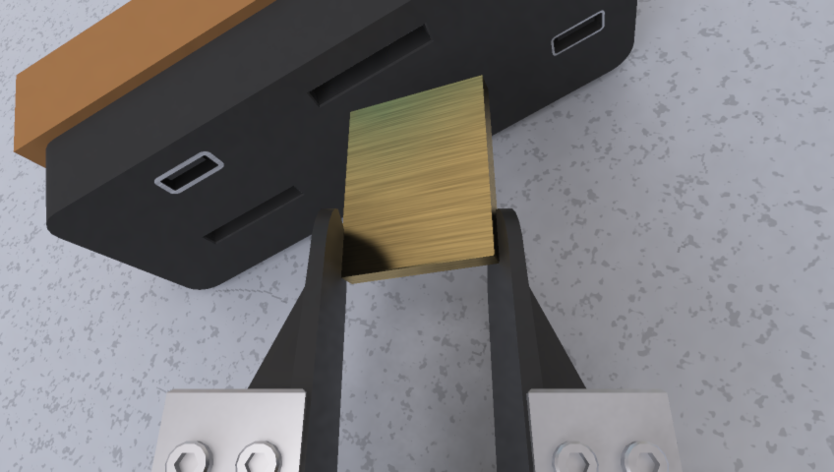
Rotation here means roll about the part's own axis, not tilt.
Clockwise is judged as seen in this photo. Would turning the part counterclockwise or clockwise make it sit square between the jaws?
Clockwise
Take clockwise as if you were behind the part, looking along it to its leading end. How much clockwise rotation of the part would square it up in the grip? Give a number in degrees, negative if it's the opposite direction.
22.8
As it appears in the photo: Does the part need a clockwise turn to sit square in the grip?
Yes
